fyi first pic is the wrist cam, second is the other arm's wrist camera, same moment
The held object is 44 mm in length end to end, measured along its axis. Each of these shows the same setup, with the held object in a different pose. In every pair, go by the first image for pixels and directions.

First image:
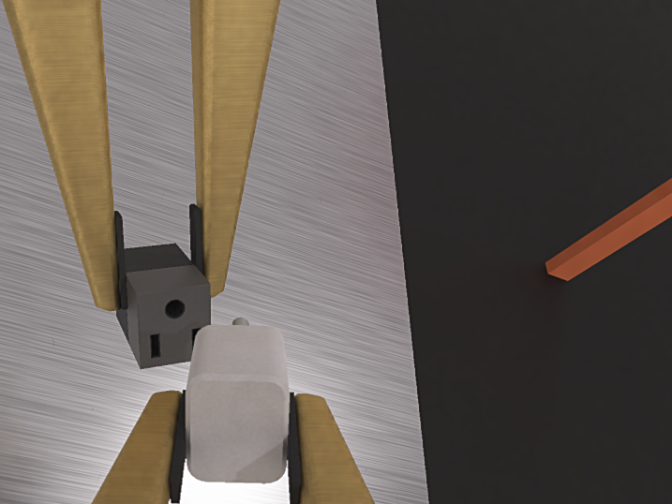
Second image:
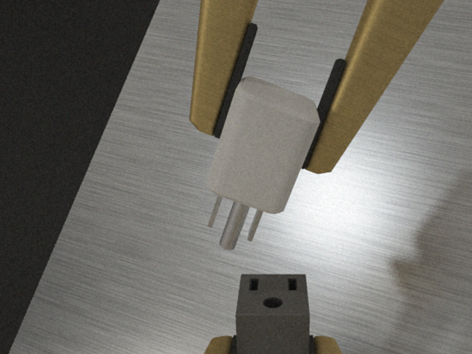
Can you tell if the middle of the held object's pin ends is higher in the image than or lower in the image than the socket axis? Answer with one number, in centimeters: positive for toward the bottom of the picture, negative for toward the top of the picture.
-0.18
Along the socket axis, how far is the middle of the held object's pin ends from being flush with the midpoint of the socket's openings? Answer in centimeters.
2.02 cm

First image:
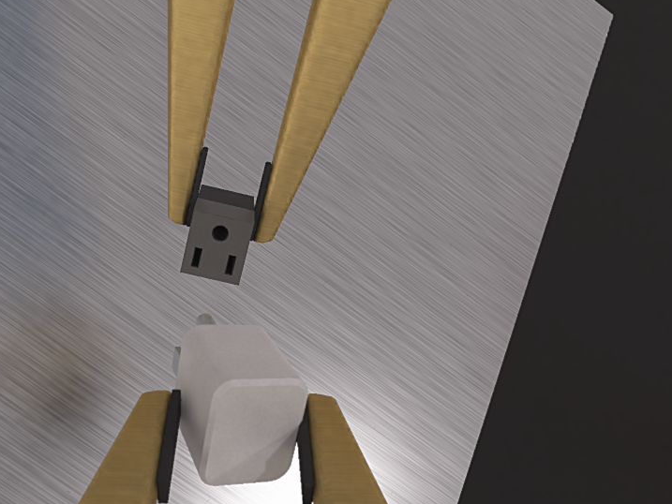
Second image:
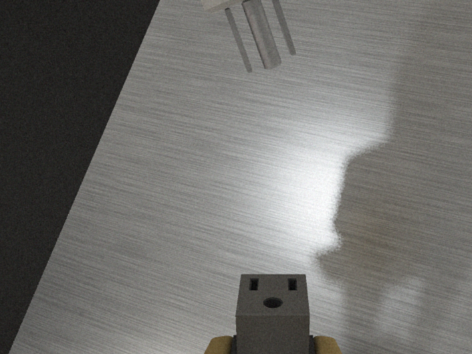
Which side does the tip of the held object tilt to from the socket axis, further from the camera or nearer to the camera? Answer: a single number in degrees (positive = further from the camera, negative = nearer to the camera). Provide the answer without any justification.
-1.2
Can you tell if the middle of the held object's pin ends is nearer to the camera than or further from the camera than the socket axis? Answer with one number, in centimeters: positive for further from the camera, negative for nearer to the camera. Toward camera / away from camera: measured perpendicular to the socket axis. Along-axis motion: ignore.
0.44
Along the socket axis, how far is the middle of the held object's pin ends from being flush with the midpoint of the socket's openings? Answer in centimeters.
6.87 cm

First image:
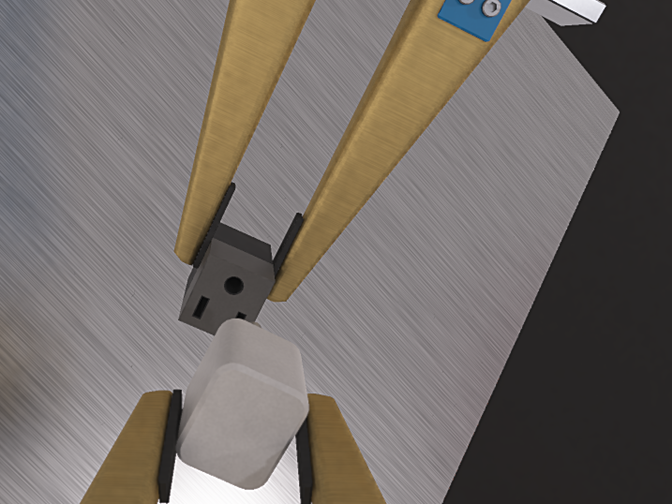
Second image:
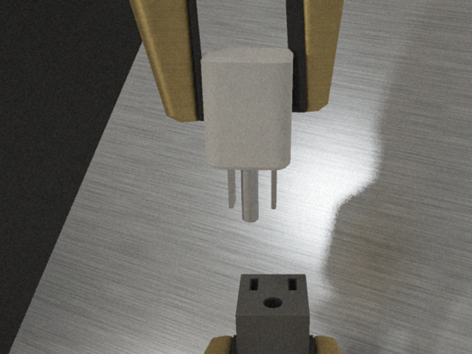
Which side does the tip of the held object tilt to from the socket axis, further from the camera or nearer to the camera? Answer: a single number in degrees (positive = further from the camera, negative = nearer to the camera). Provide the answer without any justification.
0.4
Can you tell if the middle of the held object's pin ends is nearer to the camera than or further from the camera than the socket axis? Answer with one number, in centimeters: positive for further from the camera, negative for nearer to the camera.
0.24
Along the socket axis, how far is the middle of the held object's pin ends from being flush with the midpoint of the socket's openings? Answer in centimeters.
2.79 cm

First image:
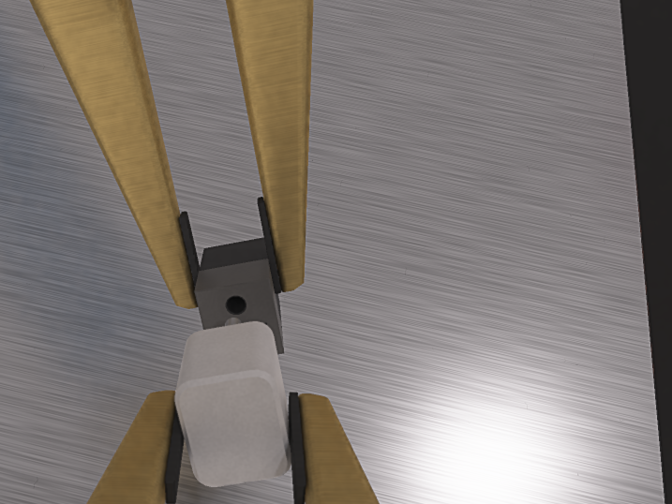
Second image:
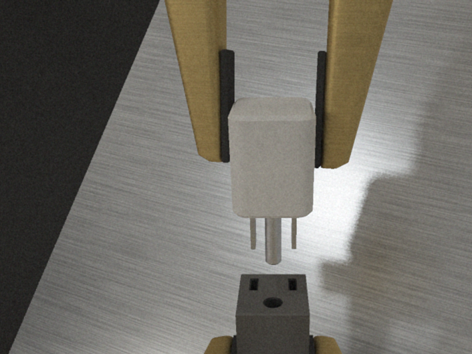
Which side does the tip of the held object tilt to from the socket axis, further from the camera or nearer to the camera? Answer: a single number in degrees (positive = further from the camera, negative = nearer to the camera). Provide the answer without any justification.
0.1
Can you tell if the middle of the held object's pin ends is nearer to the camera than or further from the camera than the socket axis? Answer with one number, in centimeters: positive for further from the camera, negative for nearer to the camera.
-0.01
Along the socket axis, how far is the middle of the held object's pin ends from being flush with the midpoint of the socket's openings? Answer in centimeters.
1.44 cm

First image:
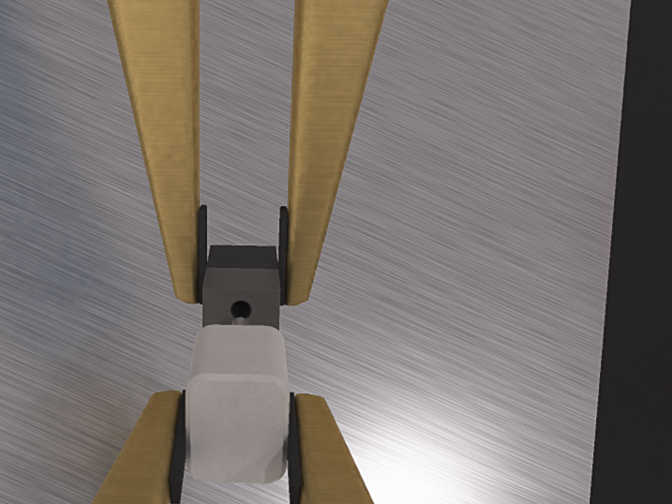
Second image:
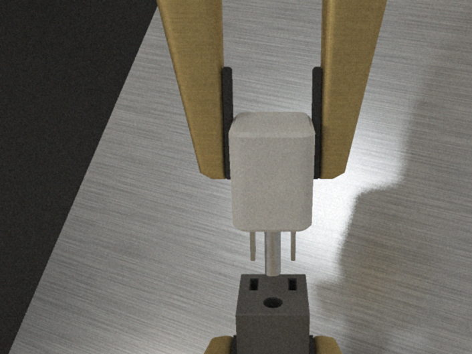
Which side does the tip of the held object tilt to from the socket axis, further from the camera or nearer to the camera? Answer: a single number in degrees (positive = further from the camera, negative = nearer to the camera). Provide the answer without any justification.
0.0
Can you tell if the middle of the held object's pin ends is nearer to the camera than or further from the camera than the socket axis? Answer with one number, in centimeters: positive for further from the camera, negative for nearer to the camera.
0.00
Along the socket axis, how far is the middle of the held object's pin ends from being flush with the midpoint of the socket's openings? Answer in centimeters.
1.02 cm
